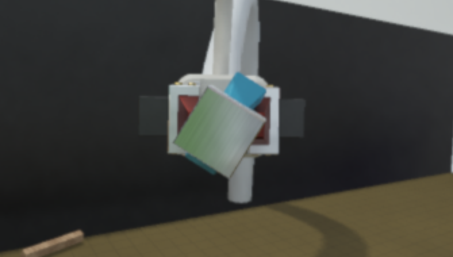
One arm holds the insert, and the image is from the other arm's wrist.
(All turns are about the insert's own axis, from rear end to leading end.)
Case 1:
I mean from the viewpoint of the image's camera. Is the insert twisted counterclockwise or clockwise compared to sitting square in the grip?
clockwise
